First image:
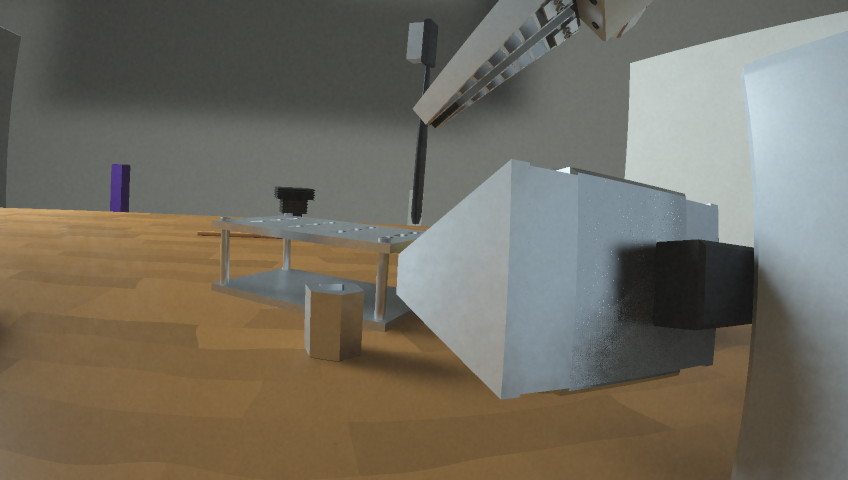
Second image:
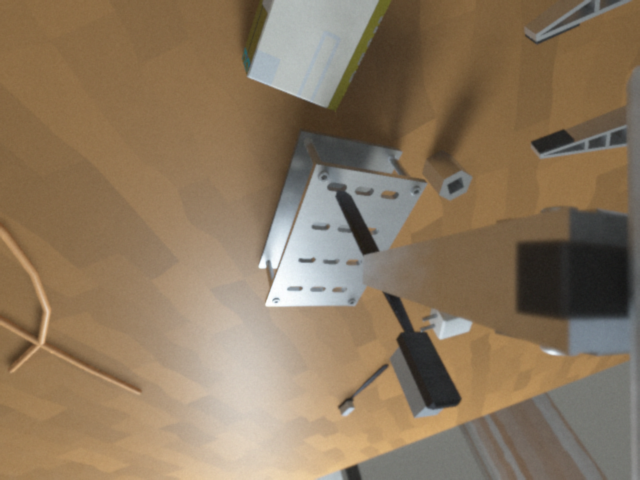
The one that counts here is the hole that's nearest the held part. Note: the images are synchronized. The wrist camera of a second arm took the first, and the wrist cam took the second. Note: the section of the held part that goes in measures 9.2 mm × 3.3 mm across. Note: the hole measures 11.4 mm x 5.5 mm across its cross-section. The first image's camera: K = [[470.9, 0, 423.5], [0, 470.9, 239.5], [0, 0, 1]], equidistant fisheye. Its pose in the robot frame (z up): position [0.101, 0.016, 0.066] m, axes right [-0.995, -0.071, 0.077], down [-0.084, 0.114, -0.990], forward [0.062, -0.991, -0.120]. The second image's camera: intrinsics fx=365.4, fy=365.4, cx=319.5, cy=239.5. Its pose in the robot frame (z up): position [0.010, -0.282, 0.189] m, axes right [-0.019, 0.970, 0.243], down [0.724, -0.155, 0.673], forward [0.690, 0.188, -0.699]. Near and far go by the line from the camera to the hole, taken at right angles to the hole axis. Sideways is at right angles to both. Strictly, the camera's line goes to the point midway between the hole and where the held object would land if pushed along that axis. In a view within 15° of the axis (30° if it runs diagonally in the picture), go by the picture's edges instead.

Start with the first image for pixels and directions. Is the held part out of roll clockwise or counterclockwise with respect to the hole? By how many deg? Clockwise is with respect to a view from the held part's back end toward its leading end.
0°
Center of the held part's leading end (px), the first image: [415, 223]
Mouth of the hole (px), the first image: [414, 232]
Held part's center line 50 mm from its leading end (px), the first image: [422, 129]
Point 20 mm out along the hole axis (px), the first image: [417, 195]
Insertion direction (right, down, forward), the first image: [-0.08, 0.99, 0.12]
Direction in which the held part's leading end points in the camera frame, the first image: [-0.08, 0.99, 0.12]
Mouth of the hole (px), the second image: [337, 187]
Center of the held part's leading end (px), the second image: [341, 192]
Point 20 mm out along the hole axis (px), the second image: [348, 211]
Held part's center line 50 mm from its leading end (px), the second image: [375, 261]
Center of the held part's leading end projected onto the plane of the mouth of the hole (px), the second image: [338, 186]
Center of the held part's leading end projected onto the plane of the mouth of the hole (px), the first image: [414, 233]

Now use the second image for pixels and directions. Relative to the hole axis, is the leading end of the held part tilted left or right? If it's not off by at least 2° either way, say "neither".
neither
